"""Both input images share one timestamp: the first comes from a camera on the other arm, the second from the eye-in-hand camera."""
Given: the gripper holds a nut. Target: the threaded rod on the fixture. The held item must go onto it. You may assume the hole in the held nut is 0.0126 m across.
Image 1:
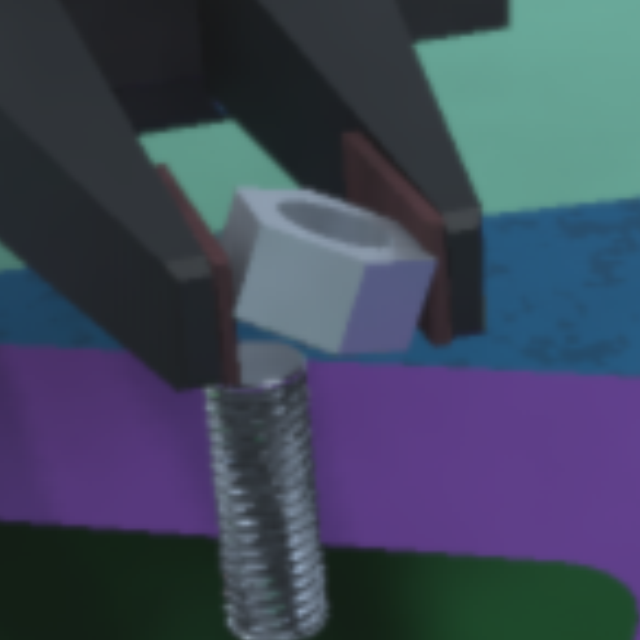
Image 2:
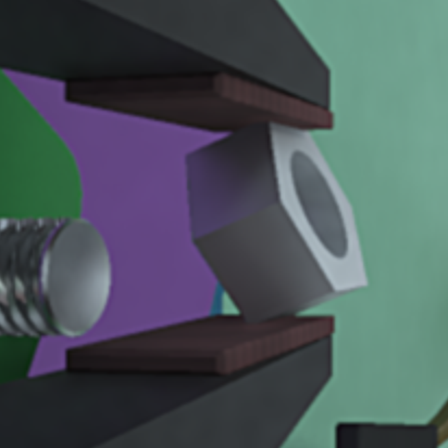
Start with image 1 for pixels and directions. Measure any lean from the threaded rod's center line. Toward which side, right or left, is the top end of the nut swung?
right
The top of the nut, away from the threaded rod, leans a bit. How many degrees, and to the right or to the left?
21° to the right
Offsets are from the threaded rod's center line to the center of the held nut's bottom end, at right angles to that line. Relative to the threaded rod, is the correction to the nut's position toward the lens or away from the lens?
Away from the lens
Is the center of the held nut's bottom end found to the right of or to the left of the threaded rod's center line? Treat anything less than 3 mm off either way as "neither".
Right
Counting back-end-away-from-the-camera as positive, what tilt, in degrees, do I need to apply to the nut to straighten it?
-6 degrees
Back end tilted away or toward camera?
away
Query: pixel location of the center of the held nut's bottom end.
(307, 315)
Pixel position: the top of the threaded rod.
(253, 362)
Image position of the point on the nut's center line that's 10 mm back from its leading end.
(335, 226)
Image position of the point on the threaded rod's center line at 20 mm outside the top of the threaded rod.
(238, 193)
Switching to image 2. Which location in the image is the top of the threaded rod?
(80, 276)
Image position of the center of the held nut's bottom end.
(237, 240)
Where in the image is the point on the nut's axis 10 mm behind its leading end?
(318, 205)
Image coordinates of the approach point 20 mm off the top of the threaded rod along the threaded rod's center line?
(274, 277)
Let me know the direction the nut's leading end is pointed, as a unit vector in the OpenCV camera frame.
[-0.90, 0.38, 0.18]
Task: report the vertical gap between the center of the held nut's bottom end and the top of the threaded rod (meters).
0.011
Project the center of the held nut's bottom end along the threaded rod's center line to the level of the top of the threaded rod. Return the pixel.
(147, 240)
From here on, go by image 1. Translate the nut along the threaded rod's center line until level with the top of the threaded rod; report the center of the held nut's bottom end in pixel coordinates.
(314, 406)
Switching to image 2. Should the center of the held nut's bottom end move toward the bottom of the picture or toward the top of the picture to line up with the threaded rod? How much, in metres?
0.004 m down
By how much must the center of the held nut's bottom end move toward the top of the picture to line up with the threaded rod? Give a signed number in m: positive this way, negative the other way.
-0.004
